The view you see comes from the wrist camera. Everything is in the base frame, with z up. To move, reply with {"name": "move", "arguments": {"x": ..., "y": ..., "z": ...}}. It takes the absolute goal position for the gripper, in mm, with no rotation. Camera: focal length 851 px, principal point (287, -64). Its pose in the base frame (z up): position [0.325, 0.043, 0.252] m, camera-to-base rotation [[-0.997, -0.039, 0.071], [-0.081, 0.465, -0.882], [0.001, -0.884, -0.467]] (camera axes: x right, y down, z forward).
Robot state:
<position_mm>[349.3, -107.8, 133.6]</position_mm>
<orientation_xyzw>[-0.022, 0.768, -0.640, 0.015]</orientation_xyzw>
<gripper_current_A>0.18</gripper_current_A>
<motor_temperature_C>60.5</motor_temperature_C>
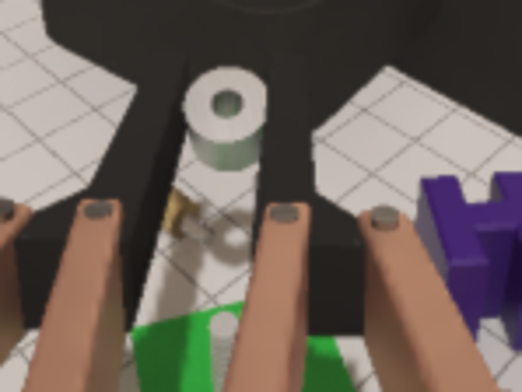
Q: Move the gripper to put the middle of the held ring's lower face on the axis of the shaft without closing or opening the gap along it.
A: {"name": "move", "arguments": {"x": 348.9, "y": -87.3, "z": 133.6}}

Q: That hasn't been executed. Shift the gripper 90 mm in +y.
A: {"name": "move", "arguments": {"x": 349.3, "y": -17.8, "z": 133.6}}
